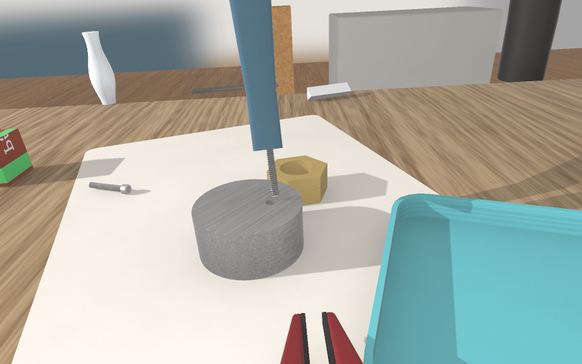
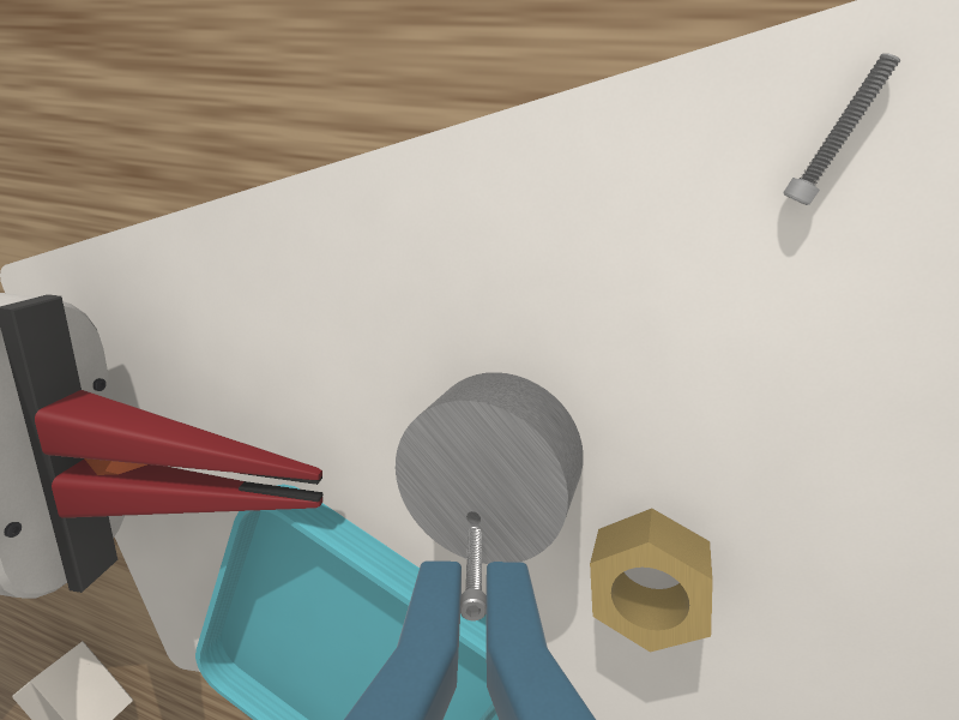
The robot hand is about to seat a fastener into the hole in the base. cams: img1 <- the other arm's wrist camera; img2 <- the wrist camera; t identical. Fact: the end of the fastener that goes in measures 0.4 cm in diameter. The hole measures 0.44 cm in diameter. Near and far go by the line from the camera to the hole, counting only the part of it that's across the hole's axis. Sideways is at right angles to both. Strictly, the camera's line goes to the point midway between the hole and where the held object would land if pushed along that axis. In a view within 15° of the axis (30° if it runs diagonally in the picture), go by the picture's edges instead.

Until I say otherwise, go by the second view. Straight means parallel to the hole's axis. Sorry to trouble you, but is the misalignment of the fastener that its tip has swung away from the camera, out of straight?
Yes
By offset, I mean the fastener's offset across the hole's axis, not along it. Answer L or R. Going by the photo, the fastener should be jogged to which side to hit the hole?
L
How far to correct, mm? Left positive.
2 mm
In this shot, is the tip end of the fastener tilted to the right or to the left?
It's tilted to the left.
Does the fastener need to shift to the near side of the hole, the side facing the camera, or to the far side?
near
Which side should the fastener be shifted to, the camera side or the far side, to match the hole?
The camera side, 2 mm.
